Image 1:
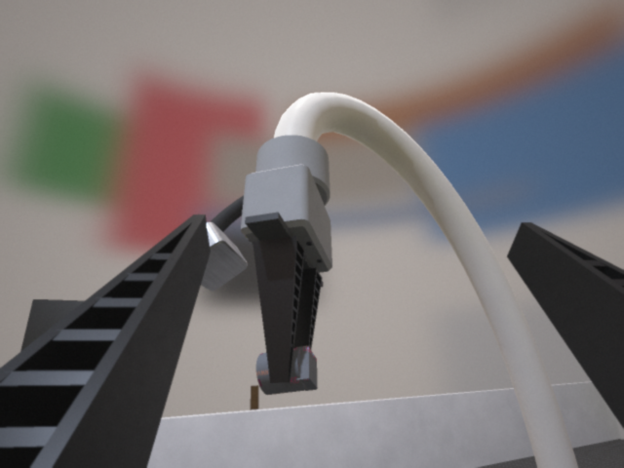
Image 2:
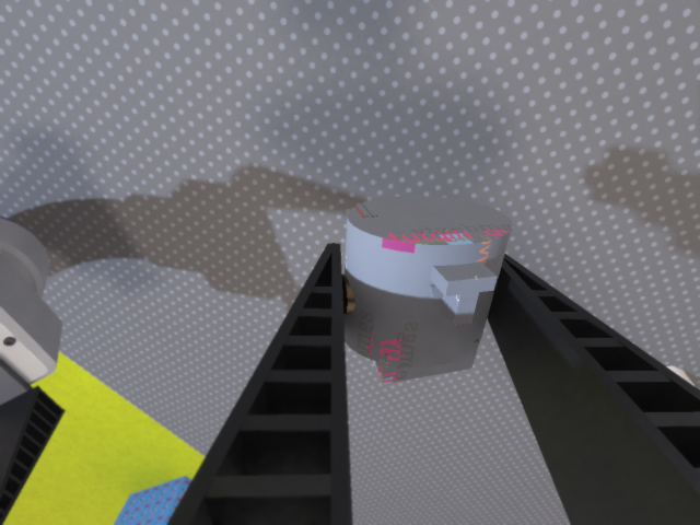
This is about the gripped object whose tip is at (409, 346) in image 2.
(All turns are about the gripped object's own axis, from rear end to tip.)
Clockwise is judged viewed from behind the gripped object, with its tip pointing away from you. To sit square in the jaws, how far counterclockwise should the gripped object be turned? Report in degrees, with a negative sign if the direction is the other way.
-13
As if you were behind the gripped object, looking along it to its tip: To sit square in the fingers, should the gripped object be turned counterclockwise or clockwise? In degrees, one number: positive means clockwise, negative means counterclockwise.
13
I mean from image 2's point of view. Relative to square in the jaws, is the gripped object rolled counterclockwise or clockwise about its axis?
Counterclockwise
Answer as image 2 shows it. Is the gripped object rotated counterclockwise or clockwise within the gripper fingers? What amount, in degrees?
13 deg counterclockwise
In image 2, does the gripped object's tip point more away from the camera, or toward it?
Away
